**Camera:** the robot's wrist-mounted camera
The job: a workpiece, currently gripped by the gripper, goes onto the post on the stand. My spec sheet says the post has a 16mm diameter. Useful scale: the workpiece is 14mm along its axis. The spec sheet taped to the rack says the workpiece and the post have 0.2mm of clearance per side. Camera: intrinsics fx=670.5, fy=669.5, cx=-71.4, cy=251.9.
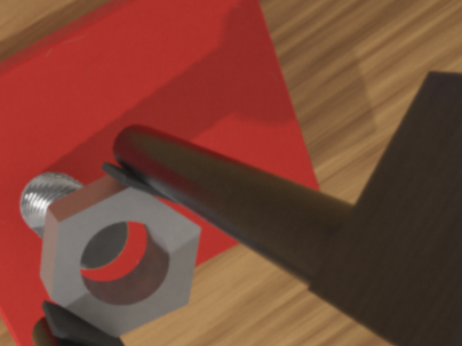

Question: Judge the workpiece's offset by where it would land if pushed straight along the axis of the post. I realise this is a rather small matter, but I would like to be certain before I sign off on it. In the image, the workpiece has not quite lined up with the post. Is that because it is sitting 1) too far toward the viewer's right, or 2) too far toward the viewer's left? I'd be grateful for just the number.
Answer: 1
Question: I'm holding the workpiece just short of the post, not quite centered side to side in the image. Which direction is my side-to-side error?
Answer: Rightward.
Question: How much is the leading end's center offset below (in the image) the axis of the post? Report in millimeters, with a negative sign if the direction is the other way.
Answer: 0.3
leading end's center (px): (106, 243)
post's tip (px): (94, 235)
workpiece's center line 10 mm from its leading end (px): (119, 258)
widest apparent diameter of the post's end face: 70 px
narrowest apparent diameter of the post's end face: 62 px
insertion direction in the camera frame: [-0.13, -0.30, 0.95]
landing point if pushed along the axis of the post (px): (97, 236)
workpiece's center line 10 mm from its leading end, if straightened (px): (126, 258)
